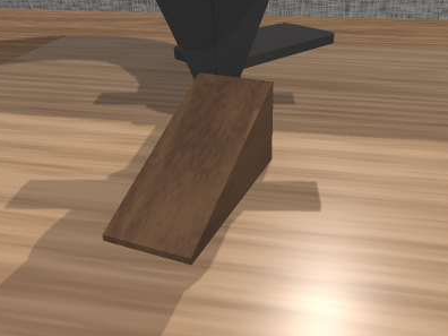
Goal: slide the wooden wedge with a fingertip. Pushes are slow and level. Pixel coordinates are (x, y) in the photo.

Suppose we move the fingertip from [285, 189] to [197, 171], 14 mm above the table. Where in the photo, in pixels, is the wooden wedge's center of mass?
[210, 154]

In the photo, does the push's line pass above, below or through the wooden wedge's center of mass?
Below it

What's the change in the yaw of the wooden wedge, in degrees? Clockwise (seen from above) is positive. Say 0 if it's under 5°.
30
